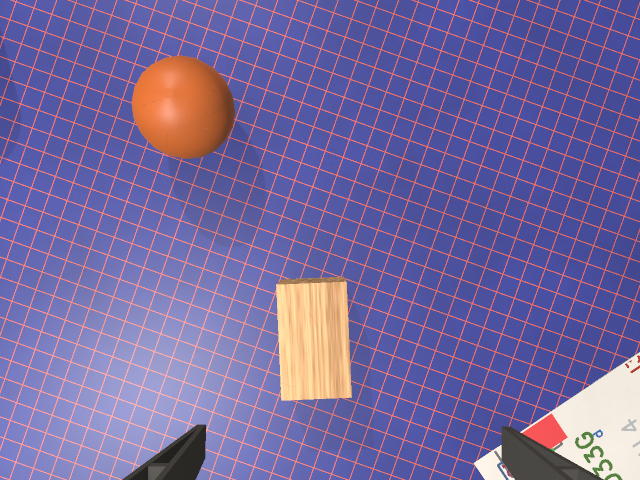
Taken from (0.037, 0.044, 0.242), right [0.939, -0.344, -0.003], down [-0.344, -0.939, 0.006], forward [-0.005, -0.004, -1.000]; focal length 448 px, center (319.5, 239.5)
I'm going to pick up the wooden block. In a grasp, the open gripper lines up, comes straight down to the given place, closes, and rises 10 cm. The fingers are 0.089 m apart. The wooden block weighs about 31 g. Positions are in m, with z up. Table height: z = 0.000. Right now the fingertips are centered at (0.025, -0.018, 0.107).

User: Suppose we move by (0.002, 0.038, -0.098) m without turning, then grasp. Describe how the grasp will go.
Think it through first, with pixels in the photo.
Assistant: Open fingertips: (233, 286) and (404, 287)
Their height above the table: 0.009 m
Way in: clear.
The fingers overlap it by 0.018 m from their tips.
Width at the pads: 0.033 m
Once gripped, the pads press on it head-on.
Weight: about 31 g
Center of mass: (314, 335), 0.026 m horizontally from the middle of where it's gripped
The pads can hold that.
Answer: It's held firmly, and lifts cleanly.
